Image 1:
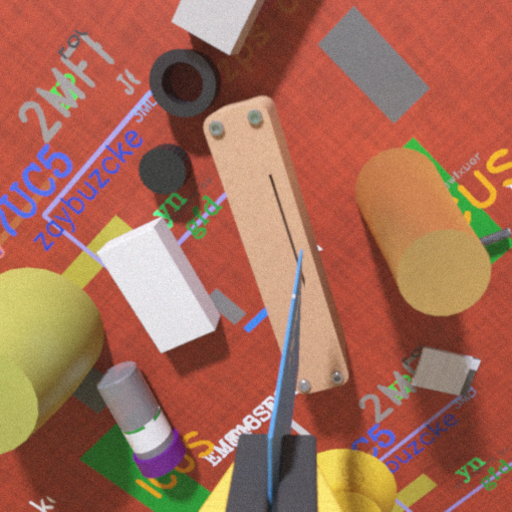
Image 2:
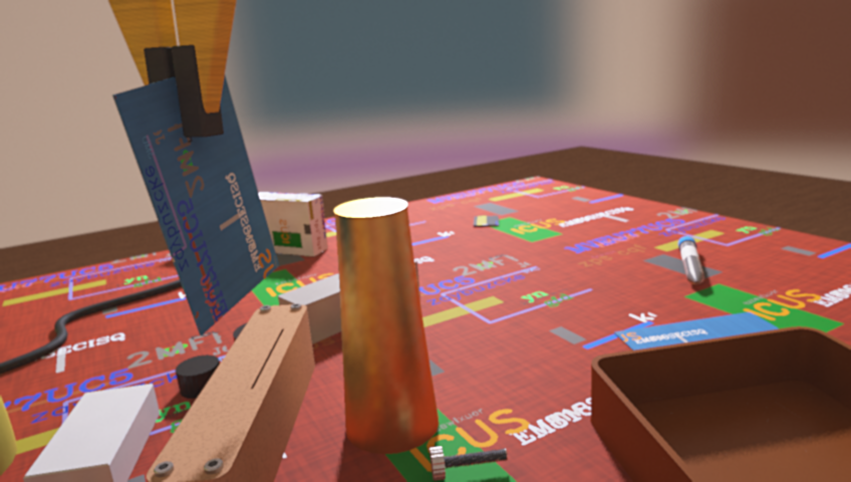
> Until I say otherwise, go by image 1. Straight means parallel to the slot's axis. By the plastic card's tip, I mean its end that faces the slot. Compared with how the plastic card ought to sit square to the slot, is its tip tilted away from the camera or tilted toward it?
Toward it
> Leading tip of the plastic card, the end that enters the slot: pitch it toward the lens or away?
Away
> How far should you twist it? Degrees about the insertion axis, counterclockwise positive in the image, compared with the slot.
+18
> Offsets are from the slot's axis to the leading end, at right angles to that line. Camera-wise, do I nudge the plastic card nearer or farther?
nearer
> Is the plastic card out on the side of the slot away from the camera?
Yes
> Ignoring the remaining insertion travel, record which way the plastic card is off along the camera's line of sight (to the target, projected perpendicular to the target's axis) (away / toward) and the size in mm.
Away, 18 mm
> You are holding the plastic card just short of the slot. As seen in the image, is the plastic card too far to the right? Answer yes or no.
Yes
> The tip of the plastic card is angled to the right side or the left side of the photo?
It is angled to the right side.
